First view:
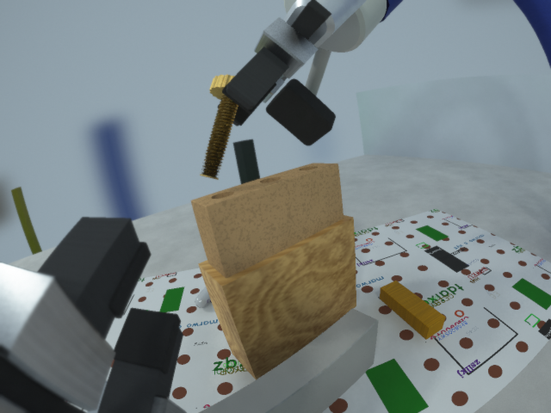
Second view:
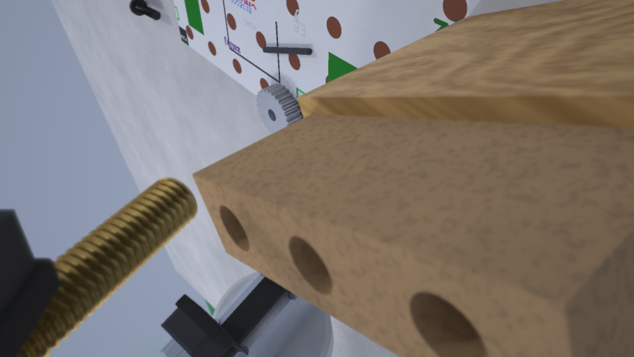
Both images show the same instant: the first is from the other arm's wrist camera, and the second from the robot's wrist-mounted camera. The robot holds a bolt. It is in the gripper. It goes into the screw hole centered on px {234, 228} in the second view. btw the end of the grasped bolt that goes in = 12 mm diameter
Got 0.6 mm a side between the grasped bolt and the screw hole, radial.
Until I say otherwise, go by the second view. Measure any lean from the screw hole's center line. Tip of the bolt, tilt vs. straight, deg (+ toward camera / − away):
-25.2°
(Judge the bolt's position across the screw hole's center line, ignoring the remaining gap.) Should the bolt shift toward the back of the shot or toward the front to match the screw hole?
Toward the back
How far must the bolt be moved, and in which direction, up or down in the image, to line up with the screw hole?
13 mm down
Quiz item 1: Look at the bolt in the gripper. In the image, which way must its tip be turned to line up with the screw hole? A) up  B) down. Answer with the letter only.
B
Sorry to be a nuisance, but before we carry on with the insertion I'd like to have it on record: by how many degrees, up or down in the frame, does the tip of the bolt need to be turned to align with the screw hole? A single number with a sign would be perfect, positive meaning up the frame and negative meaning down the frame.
-11.9°
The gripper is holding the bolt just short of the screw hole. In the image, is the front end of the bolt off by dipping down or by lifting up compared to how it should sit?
up
